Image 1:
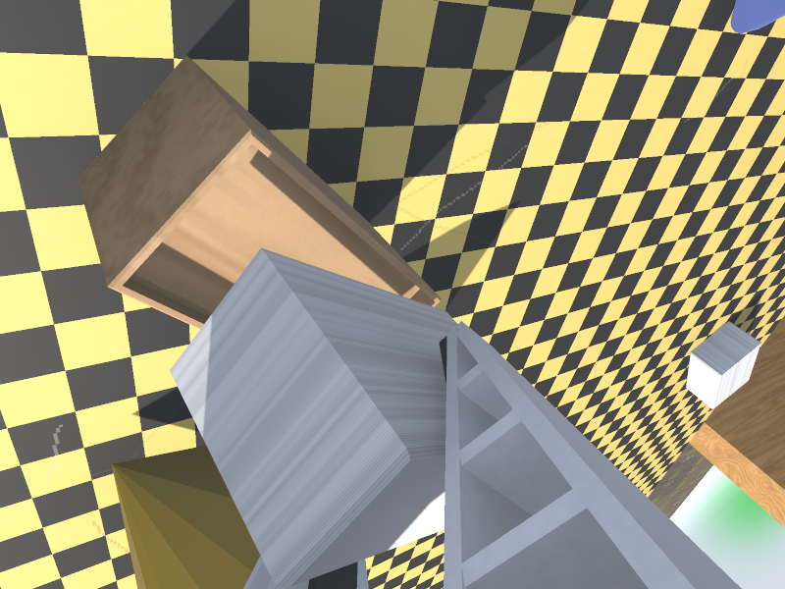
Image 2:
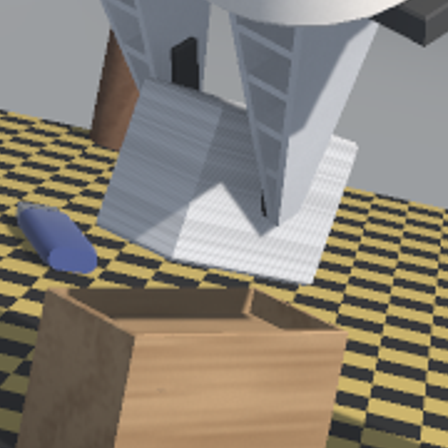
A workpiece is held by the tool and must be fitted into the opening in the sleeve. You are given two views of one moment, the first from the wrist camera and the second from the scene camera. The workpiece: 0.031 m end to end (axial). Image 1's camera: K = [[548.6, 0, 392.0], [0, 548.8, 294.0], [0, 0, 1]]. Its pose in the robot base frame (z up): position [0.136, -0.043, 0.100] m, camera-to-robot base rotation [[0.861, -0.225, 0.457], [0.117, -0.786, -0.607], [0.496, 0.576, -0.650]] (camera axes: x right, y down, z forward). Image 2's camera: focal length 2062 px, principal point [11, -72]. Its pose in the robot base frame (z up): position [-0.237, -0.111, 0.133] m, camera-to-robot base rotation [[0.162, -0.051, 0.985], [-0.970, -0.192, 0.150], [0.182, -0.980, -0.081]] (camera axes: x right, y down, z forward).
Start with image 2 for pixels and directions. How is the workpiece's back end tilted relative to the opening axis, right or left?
right
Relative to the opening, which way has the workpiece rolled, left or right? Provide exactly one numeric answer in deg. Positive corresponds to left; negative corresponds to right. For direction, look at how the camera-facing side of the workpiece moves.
-10
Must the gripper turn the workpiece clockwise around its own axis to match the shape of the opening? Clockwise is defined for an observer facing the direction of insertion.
yes
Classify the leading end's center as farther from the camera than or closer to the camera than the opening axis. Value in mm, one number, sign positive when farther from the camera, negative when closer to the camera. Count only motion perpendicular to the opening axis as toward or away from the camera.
-1
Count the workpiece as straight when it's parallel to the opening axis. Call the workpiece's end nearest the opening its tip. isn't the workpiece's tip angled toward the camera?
yes
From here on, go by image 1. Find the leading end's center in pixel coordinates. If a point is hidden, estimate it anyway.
[332, 331]
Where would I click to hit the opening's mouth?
[310, 295]
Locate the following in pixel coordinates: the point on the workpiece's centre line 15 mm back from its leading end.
[386, 404]
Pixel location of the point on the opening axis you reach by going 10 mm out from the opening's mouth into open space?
[335, 332]
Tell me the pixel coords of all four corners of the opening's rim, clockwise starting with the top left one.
[251, 143], [435, 302], [346, 391], [122, 285]
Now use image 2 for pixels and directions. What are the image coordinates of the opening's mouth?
[199, 309]
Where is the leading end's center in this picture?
[204, 257]
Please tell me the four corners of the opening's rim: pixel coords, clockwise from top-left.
[55, 288], [254, 288], [339, 329], [137, 332]
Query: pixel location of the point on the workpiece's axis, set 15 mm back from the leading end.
[229, 185]
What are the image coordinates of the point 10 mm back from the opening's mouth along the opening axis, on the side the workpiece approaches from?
[208, 260]
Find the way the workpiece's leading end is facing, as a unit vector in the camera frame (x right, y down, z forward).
[-0.32, 0.95, 0.00]
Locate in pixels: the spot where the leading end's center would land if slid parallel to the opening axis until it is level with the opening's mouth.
[194, 309]
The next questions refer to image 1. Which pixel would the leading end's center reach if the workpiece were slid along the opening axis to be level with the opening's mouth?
[305, 292]
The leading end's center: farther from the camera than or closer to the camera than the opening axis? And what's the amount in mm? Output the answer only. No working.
1 mm closer
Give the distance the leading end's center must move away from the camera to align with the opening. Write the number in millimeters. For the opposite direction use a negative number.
+1
